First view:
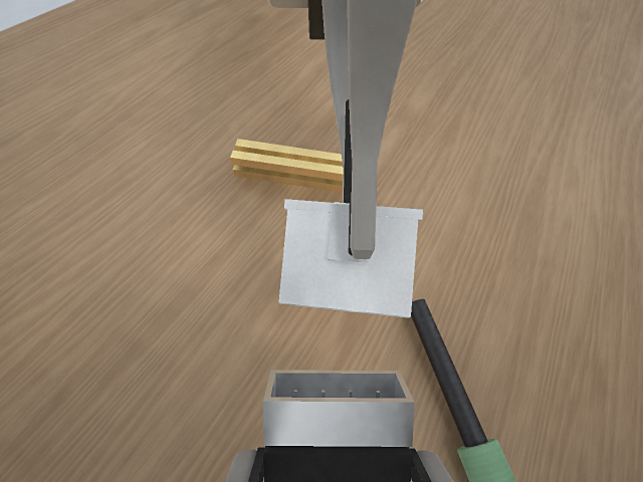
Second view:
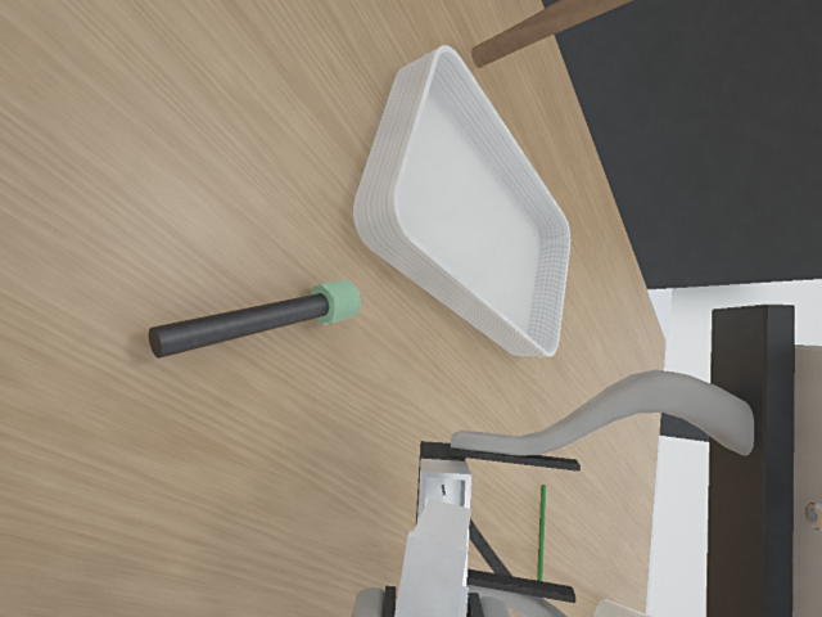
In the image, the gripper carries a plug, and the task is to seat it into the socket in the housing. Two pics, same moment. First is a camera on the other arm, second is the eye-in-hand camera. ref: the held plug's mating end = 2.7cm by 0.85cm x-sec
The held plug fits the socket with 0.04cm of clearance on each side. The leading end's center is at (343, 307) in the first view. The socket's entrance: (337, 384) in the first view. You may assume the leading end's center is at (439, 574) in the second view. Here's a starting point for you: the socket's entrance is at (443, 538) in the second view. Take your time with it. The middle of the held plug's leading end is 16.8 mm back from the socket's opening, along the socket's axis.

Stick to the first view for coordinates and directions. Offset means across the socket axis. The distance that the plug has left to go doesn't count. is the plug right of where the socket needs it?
yes
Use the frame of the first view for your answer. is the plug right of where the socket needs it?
yes
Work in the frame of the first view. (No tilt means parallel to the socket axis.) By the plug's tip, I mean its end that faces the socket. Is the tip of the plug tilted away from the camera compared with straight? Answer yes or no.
no
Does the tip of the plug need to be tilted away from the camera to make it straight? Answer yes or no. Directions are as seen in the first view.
yes
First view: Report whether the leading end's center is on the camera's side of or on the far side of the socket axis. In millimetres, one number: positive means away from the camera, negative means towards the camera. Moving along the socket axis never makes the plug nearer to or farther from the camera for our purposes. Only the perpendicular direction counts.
2
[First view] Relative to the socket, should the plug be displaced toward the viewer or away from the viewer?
Toward the viewer
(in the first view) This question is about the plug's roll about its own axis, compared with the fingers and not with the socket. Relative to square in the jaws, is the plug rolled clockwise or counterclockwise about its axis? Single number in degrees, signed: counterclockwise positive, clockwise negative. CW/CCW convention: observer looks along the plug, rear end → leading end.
-6
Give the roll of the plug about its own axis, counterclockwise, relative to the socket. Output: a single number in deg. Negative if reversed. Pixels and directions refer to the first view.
-6
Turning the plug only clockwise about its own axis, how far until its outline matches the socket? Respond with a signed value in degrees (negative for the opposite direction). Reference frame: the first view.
-6
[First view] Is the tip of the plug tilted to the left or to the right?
The tip is tilted to the left.
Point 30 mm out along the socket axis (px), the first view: (339, 249)
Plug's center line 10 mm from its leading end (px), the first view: (347, 261)
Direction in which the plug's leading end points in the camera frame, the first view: [-0.09, 0.99, -0.05]
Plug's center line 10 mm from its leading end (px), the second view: (432, 601)
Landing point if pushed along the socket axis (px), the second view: (435, 532)
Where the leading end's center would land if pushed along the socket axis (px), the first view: (342, 380)
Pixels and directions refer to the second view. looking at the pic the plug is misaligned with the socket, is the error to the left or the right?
to the left
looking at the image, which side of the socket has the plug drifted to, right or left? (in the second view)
left
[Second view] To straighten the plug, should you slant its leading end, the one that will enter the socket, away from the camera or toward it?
toward
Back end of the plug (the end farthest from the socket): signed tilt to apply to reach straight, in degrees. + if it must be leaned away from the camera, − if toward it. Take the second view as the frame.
6°
